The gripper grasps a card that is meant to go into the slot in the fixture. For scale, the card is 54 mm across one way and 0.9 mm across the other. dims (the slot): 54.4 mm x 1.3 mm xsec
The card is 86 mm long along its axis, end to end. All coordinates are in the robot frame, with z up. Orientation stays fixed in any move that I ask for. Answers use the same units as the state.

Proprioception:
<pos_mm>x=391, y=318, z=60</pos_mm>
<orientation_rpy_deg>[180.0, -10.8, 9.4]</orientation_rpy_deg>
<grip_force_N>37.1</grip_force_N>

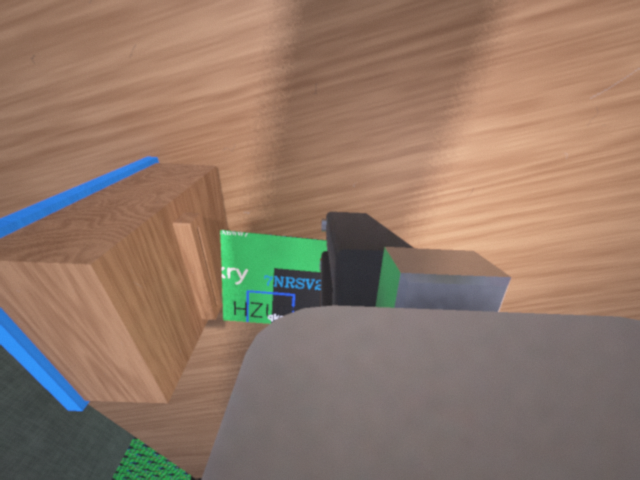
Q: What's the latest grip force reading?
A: 37.1 N
